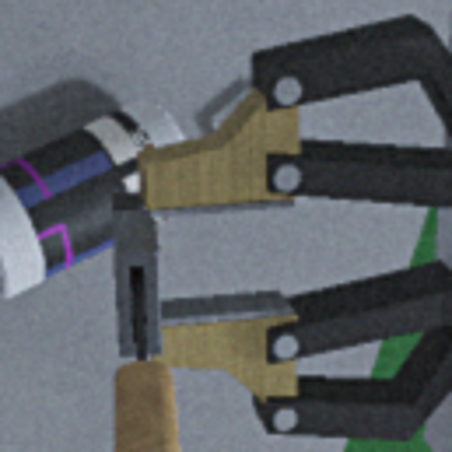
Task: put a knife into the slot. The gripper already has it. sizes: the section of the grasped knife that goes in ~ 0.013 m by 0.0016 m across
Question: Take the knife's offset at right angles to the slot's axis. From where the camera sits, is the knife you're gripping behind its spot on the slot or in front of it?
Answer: Behind
